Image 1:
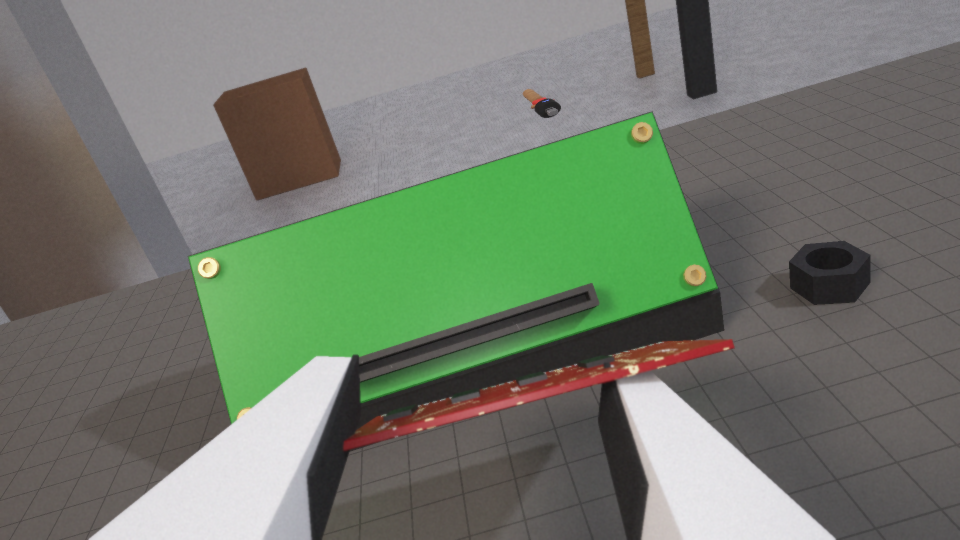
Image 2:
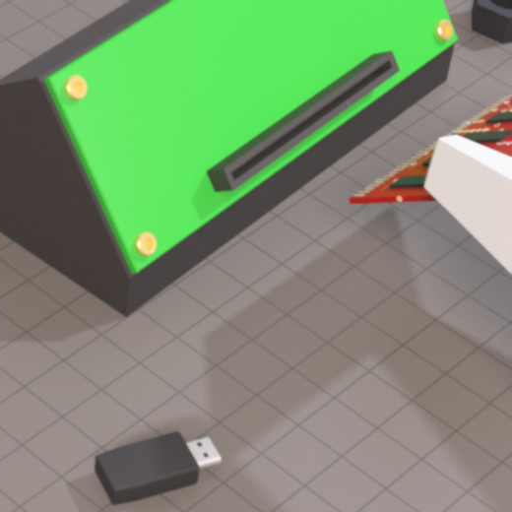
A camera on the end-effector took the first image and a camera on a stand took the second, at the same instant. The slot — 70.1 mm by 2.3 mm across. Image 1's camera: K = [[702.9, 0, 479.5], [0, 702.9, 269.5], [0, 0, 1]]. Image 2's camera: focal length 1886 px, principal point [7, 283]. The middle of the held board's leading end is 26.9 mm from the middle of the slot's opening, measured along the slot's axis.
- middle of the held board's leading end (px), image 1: [521, 382]
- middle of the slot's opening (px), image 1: [468, 334]
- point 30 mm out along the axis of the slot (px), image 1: [464, 326]
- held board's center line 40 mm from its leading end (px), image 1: [534, 393]
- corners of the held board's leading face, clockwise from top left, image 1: [382, 414], [657, 342], [659, 349], [384, 421]
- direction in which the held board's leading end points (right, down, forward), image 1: [0.00, 0.11, 0.99]
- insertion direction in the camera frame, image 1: [0.01, 0.15, 0.99]
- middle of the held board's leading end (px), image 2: [430, 147]
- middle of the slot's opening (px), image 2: [315, 117]
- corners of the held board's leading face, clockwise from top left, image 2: [351, 196], [502, 96], [504, 101], [353, 202]
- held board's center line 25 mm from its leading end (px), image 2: [506, 142]
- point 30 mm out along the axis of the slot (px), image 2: [397, 105]
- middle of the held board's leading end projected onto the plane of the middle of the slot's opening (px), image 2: [356, 156]
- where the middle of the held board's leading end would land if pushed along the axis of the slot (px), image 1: [517, 381]
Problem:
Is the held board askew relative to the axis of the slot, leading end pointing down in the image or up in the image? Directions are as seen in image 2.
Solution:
up
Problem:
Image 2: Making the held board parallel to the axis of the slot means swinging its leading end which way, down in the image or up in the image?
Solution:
down
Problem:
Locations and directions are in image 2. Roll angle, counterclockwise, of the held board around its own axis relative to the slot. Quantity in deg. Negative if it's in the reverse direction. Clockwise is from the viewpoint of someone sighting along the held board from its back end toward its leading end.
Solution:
-3
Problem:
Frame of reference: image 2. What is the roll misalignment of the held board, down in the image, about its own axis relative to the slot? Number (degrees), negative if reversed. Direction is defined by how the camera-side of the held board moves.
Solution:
-3
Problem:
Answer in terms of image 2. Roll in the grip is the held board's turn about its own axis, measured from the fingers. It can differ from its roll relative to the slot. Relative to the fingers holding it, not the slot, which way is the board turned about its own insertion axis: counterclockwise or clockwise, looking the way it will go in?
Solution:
Counterclockwise
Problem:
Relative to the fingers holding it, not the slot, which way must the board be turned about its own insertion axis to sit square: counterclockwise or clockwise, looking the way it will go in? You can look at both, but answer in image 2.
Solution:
Clockwise
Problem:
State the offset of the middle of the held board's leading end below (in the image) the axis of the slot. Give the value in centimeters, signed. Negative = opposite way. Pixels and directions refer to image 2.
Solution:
1.20
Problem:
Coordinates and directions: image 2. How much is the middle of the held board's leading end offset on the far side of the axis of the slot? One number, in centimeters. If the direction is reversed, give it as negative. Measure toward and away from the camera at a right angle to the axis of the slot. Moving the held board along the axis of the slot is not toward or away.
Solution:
1.41
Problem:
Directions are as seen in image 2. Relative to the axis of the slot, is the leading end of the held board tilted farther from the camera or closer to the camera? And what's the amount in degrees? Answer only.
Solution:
closer, 1 deg
